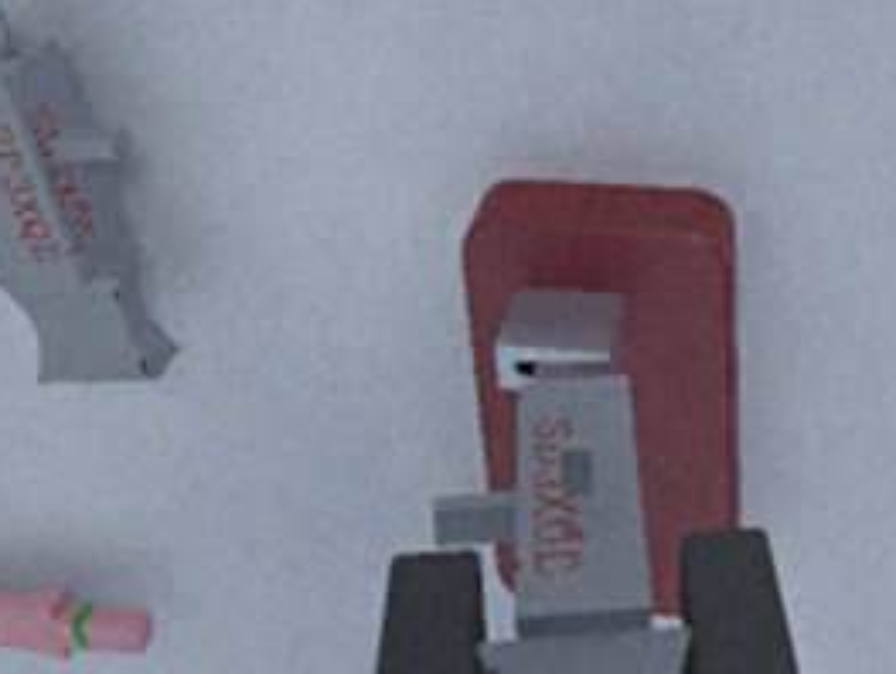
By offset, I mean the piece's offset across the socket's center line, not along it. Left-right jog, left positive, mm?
2 mm

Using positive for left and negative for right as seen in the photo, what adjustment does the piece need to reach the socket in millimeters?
+2 mm

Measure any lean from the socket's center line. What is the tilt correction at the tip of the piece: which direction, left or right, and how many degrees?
Right, 11°

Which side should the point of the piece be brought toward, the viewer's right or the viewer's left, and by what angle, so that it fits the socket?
The viewer's right, 11°

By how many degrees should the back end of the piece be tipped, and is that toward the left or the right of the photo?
11°, toward the left.

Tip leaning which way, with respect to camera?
Away from the camera.

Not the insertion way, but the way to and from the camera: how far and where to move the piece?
3 mm farther from the camera
